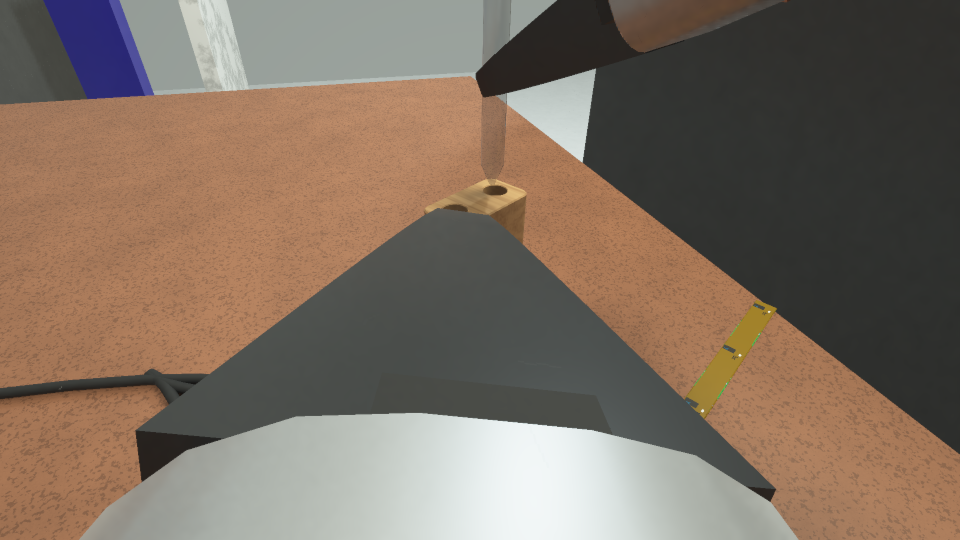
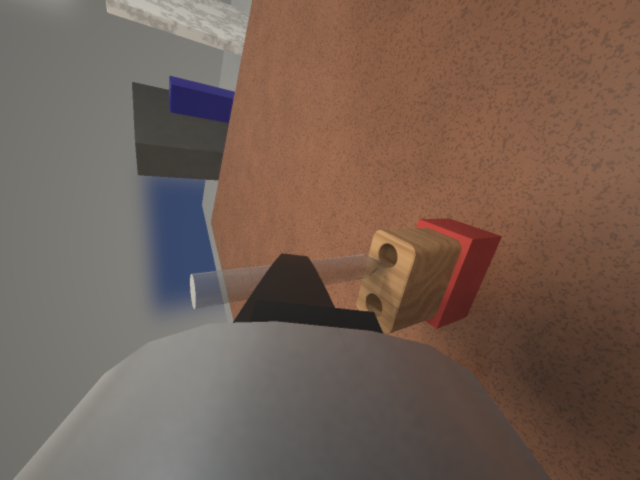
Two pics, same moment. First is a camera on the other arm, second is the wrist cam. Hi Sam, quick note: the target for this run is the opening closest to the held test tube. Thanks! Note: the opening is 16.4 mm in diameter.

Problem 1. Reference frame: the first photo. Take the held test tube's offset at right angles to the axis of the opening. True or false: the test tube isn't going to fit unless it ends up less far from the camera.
False
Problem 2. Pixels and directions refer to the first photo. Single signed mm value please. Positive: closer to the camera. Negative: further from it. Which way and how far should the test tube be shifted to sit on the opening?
-4.4
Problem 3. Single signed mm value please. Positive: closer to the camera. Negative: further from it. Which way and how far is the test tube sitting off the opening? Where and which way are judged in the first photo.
4.4
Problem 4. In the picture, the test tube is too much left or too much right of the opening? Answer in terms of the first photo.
Too much left
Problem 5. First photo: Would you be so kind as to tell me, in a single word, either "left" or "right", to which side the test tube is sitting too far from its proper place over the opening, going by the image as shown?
left
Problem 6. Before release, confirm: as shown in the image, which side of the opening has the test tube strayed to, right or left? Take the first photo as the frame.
Left
